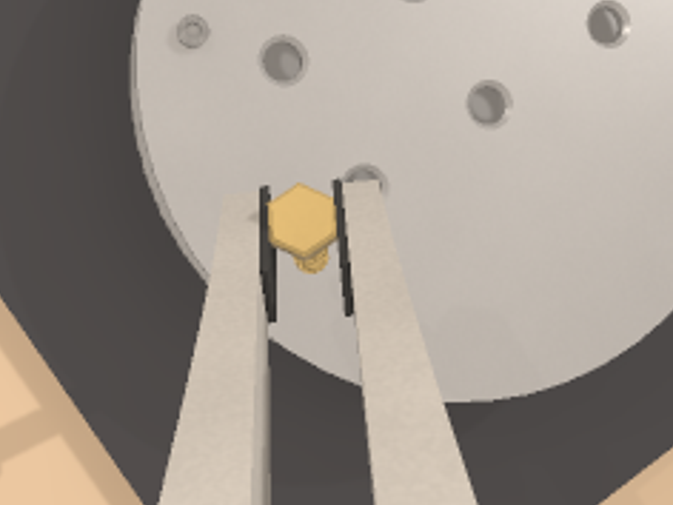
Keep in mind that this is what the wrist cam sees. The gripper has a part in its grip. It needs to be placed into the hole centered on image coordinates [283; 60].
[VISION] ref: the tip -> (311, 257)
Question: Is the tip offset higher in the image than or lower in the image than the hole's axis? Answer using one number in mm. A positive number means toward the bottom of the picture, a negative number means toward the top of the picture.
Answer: 28.3

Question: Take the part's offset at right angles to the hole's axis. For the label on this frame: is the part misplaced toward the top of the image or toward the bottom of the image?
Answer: Bottom

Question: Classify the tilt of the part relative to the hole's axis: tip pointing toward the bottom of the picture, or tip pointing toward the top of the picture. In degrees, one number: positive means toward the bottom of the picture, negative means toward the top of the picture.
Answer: 12

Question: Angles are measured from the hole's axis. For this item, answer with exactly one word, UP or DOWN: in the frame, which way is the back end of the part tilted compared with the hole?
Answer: UP

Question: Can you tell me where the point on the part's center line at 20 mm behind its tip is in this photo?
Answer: (303, 227)

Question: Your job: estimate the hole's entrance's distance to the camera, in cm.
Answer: 15.0 cm

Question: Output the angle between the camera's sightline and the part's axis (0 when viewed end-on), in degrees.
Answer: 11°

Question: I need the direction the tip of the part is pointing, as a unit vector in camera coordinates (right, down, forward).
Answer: [0.08, 0.21, 0.97]

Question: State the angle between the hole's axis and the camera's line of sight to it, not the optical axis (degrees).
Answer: 14°

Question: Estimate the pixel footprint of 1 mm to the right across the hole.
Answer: 6.7

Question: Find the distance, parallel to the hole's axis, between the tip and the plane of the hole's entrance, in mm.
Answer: Unclear from nearly end-on: roughly 0 to 15 mm. A look from the side would help.

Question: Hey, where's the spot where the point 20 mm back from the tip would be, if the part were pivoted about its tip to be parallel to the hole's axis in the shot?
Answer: (349, 263)

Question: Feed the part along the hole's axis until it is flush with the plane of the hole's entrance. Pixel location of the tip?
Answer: (300, 255)
